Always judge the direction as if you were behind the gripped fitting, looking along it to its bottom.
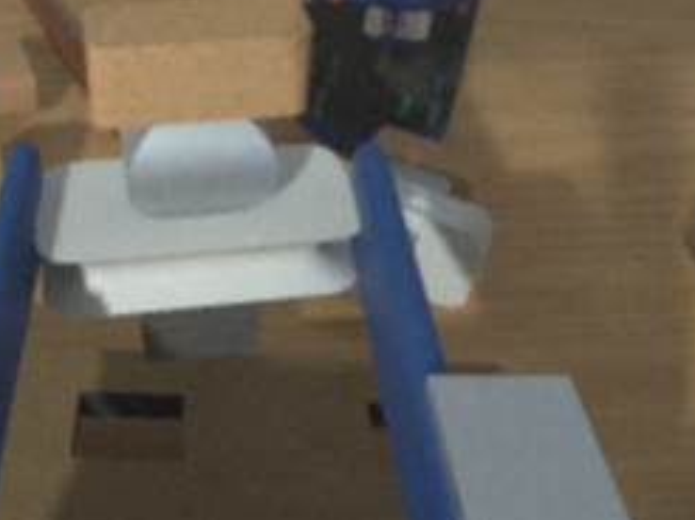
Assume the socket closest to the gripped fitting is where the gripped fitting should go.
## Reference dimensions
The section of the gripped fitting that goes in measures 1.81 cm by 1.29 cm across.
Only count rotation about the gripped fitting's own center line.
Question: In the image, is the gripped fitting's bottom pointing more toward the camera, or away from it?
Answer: away
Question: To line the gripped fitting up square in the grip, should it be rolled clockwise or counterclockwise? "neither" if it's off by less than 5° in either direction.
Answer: clockwise
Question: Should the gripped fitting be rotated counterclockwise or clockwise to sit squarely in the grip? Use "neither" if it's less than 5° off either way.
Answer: clockwise
